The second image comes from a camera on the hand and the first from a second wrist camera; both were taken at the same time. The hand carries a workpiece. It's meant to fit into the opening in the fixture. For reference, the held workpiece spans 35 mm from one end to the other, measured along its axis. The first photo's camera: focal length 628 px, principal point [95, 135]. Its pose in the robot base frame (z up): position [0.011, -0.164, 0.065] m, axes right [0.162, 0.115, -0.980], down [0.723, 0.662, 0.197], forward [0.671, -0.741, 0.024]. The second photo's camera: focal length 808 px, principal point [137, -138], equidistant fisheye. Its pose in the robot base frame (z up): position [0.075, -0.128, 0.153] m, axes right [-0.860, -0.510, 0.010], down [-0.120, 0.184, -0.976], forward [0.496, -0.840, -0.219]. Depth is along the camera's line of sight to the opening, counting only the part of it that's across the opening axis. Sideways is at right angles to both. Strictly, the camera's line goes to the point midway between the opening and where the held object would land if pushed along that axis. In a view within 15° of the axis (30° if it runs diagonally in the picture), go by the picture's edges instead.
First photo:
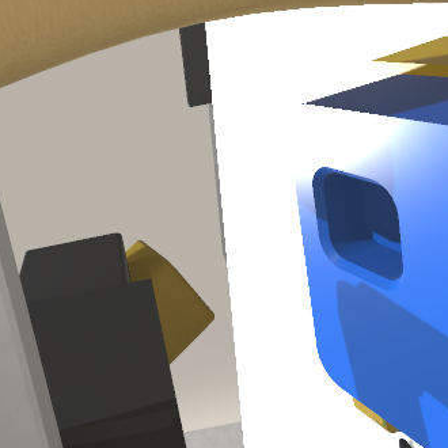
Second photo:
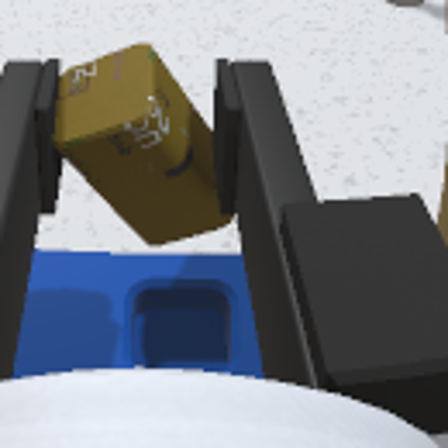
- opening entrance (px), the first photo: [354, 226]
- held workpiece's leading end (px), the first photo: [176, 276]
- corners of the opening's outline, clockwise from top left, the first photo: [315, 170], [389, 191], [399, 289], [325, 255]
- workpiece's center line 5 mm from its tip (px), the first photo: [160, 292]
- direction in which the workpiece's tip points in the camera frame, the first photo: [0.73, -0.67, 0.15]
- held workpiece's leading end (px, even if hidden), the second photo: [189, 199]
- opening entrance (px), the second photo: [181, 327]
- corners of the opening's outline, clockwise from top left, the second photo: [132, 283], [230, 284], [233, 371], [129, 370]
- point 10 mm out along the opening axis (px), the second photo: [183, 309]
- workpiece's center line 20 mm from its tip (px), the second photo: [142, 143]
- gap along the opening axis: 43 mm
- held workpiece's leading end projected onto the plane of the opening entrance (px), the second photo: [180, 295]
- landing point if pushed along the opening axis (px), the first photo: [329, 218]

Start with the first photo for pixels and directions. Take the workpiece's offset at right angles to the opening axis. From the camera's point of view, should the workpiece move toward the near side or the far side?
Toward the near side.

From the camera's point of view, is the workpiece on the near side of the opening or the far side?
The far side.

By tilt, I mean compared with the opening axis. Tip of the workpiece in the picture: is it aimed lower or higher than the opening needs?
higher

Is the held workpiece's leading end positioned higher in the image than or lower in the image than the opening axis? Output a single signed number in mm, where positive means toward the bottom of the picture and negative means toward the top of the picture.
-4

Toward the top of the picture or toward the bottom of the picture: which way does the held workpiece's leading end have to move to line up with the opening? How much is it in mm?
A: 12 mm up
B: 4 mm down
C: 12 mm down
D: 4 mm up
B

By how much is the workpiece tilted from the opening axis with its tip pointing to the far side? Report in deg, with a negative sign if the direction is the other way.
-16

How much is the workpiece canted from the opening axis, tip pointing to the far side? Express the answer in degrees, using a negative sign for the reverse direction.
-16
